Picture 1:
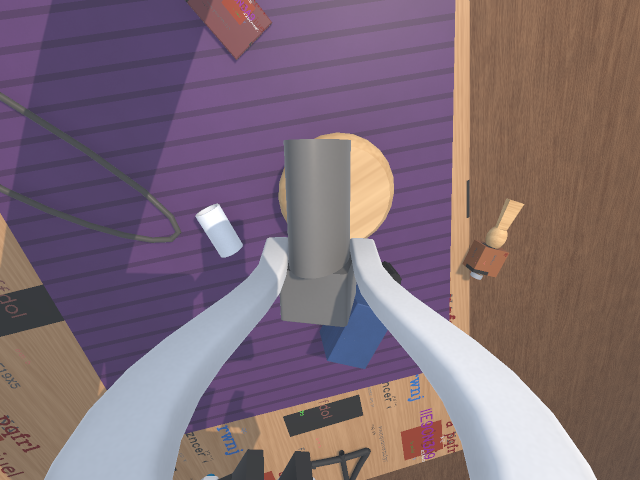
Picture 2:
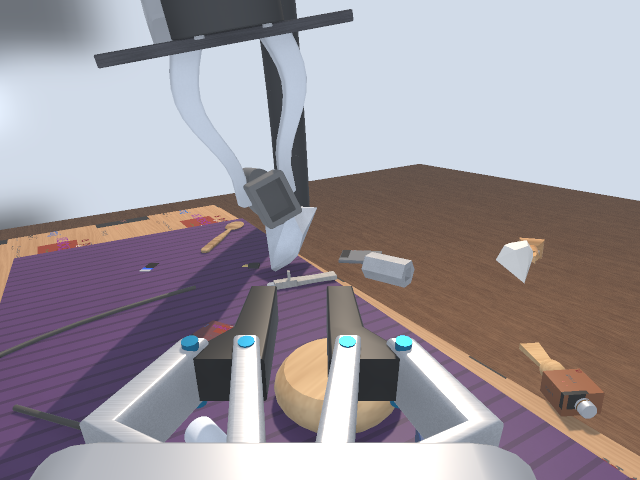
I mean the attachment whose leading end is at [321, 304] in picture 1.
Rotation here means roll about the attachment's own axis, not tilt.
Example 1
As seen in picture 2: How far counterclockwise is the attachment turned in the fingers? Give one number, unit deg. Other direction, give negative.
+13
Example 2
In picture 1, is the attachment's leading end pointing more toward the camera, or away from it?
away
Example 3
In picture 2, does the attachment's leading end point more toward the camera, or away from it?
toward
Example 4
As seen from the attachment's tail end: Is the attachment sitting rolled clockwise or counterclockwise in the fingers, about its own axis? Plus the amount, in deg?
13 degrees clockwise
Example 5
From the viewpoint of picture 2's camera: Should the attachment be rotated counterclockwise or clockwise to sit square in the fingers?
clockwise
